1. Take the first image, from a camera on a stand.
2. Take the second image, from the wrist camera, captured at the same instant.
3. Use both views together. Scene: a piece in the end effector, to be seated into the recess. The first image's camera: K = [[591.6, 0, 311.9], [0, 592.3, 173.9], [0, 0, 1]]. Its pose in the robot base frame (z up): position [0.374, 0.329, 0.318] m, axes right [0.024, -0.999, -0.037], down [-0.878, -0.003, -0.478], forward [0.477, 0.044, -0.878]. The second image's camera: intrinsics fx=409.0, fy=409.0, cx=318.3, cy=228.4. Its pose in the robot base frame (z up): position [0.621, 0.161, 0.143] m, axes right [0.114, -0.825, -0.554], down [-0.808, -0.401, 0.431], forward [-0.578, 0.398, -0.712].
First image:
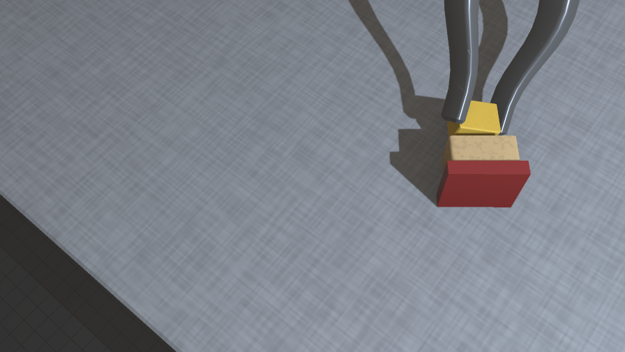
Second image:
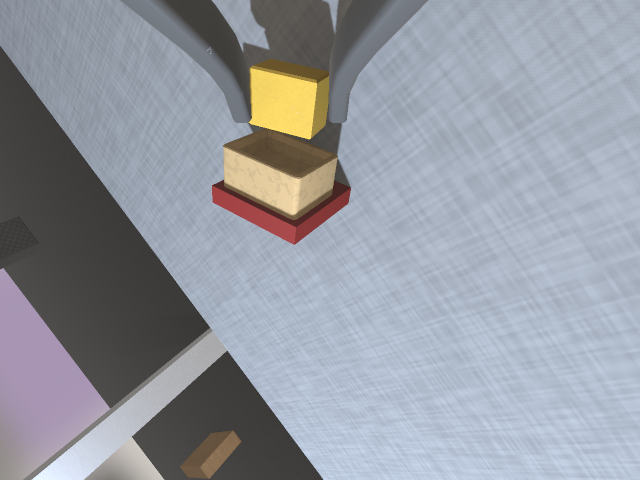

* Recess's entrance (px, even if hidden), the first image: (477, 147)
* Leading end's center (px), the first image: (474, 137)
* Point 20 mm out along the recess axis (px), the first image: (473, 118)
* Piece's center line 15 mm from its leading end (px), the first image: (472, 116)
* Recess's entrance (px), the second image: (281, 149)
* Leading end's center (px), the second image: (287, 125)
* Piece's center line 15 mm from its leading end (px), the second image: (290, 86)
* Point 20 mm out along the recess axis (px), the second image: (284, 99)
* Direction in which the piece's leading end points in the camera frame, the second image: [-0.12, 0.81, 0.57]
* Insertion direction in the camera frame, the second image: [-0.11, 0.81, 0.58]
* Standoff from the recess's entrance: 9 mm
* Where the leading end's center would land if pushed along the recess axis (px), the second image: (285, 147)
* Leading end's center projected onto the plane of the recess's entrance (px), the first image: (476, 150)
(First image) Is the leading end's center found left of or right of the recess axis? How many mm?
1 mm left
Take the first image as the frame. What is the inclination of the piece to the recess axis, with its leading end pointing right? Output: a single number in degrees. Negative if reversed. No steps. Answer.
0
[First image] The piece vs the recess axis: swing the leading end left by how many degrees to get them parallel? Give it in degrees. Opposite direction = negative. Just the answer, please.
0
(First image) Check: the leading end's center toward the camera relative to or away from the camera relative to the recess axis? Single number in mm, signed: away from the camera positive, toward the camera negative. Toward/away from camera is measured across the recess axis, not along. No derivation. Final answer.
3
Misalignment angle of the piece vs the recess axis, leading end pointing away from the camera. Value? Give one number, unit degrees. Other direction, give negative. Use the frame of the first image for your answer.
-1
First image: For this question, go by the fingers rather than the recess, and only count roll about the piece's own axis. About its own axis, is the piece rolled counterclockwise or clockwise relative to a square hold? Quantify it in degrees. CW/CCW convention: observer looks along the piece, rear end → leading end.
20° clockwise
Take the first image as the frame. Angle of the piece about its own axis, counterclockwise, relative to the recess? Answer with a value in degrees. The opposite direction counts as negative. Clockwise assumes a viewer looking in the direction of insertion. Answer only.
13
